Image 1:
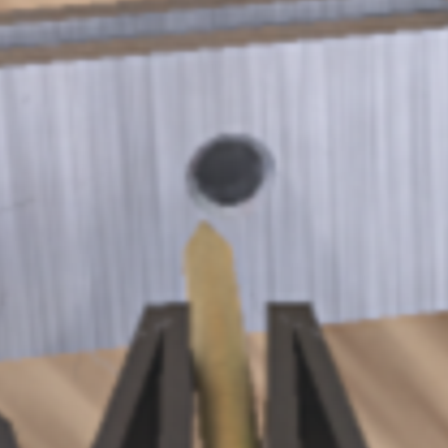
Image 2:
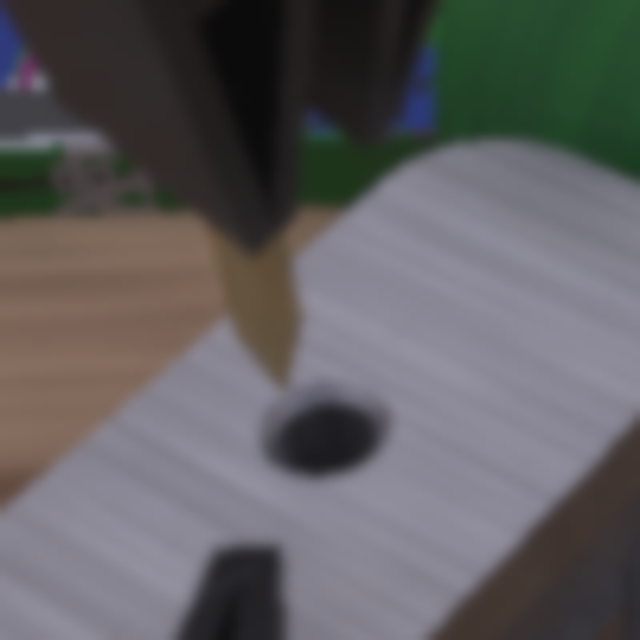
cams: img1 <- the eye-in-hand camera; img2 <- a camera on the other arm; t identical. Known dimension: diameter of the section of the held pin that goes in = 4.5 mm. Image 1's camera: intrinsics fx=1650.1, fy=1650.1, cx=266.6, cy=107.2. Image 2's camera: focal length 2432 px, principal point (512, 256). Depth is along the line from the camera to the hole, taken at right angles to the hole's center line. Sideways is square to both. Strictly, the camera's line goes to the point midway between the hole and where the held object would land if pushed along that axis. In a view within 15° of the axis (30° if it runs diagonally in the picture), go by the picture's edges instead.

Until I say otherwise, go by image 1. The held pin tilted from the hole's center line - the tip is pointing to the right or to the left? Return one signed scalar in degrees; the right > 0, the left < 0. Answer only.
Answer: 6
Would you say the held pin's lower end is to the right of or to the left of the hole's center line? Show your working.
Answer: Tip at (203, 222), hole at (231, 176)
Gap along the axis ≈ 8.0 mm
Pushed straight in, it lands at (192, 193)
Its miss has a component of 42.6 px to the left
Scale that way ≈ 10.26 px/mm
Offset = 42.6 / 10.26 = 4.2 mm
Answer: Left
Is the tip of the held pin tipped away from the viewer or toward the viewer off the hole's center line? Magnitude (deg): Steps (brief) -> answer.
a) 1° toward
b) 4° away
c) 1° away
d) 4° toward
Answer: If it were straight, the held pin would be seen about 22° from end-on
It's seen about 26° from end-on
Its rear end leans 26 - 22 = 4° away from the viewer, so its tip points toward the viewer
Answer: d
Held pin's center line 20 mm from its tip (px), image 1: (216, 329)
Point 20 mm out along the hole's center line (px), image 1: (267, 252)
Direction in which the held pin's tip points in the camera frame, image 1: [-0.09, -0.37, 0.92]
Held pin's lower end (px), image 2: (283, 387)
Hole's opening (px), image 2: (325, 428)
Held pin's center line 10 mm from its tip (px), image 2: (259, 286)
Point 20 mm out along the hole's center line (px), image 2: (281, 203)
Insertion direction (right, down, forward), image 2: [0.08, 0.74, 0.67]
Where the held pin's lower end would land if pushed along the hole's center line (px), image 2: (300, 473)
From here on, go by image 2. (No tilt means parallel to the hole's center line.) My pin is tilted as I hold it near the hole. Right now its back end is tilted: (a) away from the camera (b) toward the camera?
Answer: b
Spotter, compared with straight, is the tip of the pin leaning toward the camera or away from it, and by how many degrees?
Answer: Away from the camera, 7°
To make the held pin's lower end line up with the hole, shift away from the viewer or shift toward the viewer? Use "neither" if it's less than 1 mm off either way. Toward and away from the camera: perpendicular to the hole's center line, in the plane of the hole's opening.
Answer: Away
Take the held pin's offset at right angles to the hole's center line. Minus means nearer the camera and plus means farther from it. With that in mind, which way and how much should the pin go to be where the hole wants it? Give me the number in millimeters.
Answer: +3.6 mm
